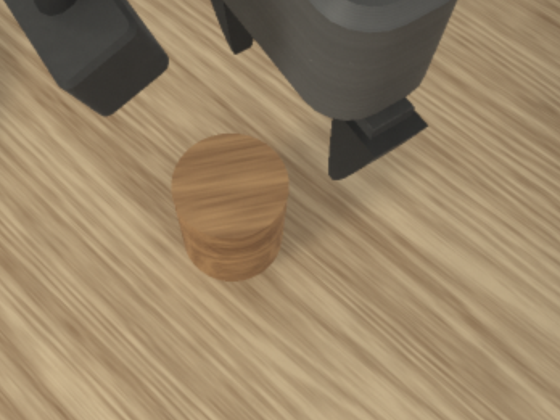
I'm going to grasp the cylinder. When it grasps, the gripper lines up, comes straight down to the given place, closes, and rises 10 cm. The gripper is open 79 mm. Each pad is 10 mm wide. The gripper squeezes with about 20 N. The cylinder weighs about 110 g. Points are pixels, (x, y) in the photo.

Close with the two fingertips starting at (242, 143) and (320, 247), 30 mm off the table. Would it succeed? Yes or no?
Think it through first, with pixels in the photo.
Way in: clear.
The fingers overlap it by 37 mm from their tips.
They meet a corner or a slope.
That's too steep for friction to hold.
Answer: No
